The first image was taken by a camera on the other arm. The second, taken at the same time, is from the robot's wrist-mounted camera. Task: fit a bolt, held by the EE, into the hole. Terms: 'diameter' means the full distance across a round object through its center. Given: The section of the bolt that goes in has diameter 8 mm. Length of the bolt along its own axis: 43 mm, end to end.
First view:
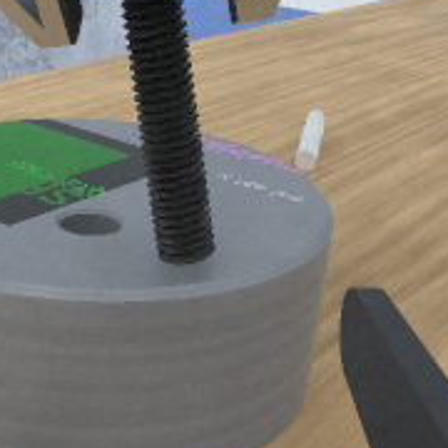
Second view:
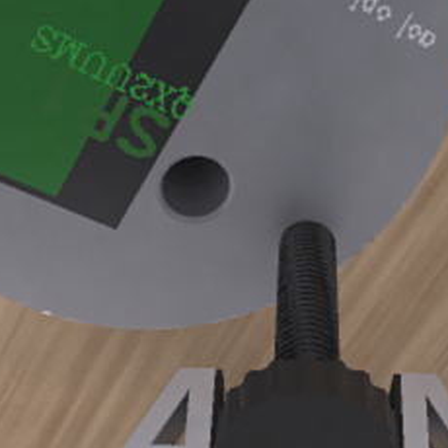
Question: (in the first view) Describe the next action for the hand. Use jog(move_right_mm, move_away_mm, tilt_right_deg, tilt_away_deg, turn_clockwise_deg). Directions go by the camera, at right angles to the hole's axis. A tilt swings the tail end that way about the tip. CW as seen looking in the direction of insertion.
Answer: jog(-13.7, 11.1, 12, -1, 0)
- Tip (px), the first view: (186, 253)
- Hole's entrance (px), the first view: (90, 221)
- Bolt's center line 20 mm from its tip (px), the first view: (166, 108)
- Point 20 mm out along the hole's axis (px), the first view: (96, 86)
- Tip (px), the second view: (307, 243)
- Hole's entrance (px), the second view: (196, 189)
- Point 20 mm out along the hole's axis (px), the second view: (216, 270)
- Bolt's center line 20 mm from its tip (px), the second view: (307, 329)
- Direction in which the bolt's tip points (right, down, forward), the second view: [0.00, -0.56, 0.83]
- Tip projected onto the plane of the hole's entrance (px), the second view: (306, 240)
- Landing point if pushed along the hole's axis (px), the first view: (186, 259)
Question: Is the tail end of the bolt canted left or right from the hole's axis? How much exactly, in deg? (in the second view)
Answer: 12° left
